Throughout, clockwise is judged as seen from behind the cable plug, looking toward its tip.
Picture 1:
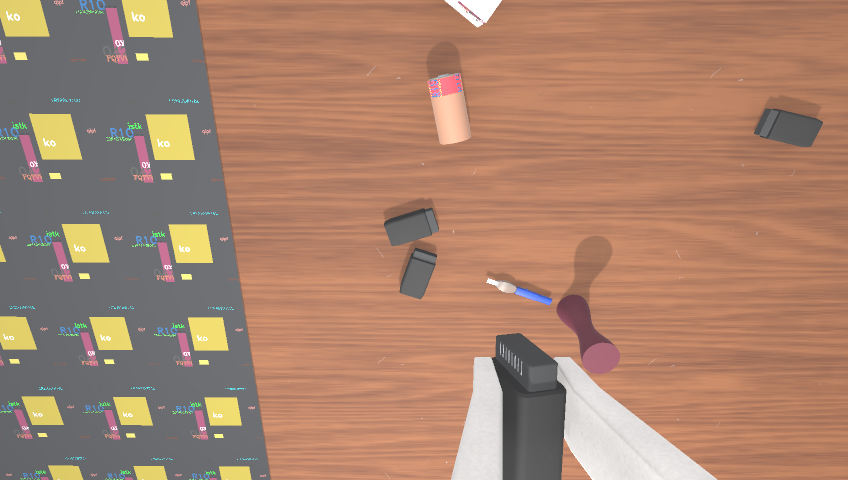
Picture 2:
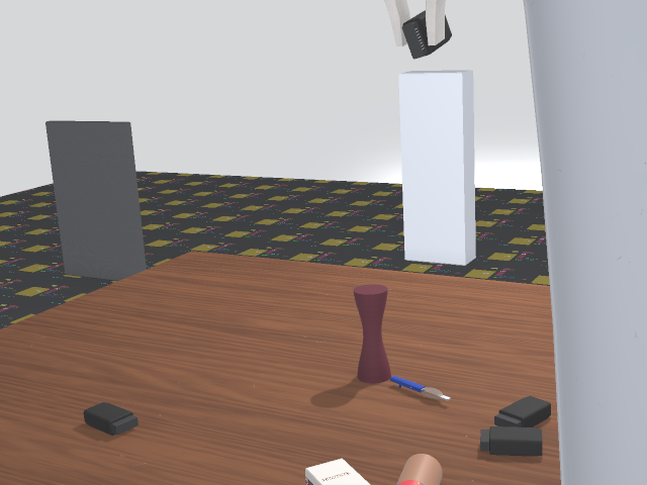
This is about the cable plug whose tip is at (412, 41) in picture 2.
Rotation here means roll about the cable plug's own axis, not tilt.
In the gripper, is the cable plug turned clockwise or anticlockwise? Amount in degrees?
Clockwise, 15°
